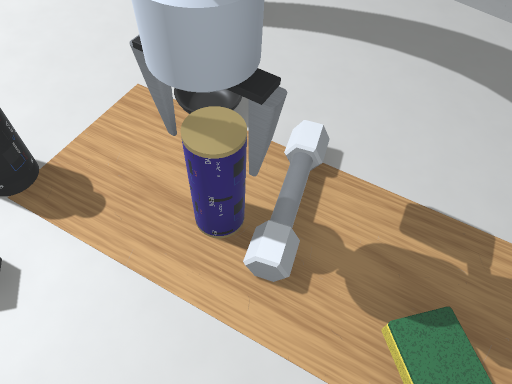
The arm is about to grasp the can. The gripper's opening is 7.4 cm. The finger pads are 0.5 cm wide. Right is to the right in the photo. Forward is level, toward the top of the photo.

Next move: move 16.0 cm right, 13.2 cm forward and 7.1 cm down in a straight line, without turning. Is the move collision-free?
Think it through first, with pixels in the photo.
Path of the gripper's tip: (211, 153) to (357, 111)
Height above the table: 11.5 cm to 4.5 cm
Nothing is in the way.
Answer: Yes
